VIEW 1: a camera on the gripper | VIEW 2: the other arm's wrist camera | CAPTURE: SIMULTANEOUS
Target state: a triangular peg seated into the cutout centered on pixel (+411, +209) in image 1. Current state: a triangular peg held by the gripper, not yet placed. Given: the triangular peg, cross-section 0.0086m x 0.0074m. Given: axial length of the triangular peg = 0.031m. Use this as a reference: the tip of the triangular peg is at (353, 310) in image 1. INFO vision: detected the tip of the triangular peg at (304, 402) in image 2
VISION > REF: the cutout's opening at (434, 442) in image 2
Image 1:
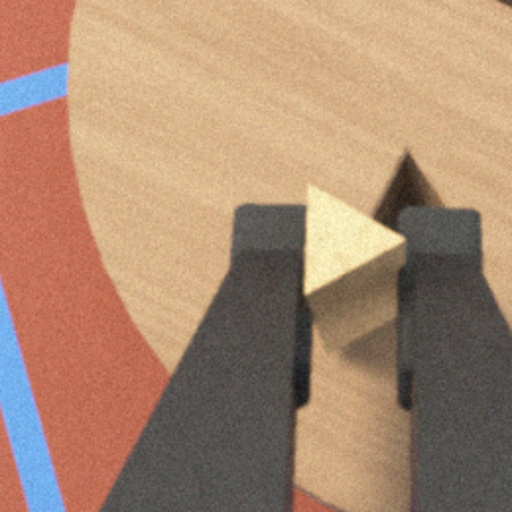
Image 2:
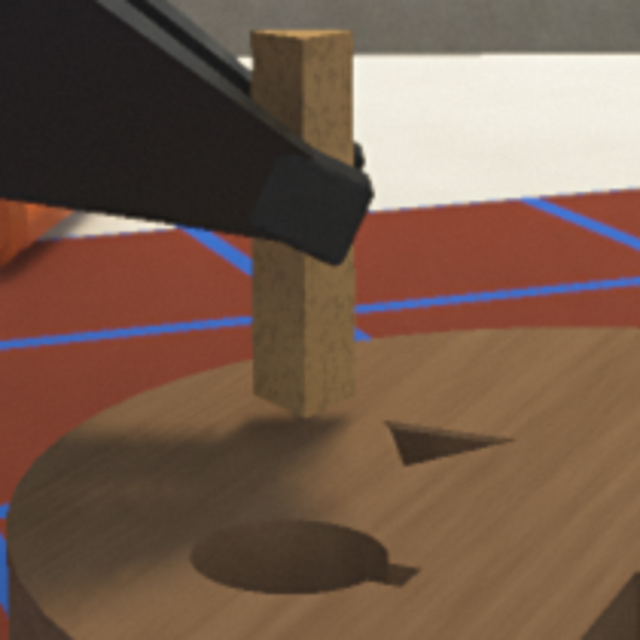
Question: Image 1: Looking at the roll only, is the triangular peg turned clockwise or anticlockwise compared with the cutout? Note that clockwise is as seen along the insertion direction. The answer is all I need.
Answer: anticlockwise
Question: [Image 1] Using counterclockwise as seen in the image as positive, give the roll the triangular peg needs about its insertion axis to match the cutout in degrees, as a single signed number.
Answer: -26.3
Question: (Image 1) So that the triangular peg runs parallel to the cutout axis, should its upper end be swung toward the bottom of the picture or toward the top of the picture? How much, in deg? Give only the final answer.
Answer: down, 1.1°
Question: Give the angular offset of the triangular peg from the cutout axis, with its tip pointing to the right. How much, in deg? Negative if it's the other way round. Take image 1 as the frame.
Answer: 2.1
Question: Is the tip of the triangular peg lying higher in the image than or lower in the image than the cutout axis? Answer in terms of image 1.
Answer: lower
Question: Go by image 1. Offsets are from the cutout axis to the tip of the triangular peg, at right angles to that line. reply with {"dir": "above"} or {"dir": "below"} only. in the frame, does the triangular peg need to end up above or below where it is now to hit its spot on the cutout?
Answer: {"dir": "above"}
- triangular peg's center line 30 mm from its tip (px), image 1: (340, 240)
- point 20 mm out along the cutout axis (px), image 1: (420, 157)
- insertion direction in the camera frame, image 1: [0.00, 0.24, 0.97]
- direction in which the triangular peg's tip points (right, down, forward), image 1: [0.04, 0.26, 0.97]
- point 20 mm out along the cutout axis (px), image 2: (429, 194)
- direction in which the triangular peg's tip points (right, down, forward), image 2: [0.01, 1.00, 0.02]
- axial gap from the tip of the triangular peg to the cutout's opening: 2 mm
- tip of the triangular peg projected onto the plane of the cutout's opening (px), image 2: (304, 421)
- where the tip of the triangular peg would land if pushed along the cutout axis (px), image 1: (353, 313)
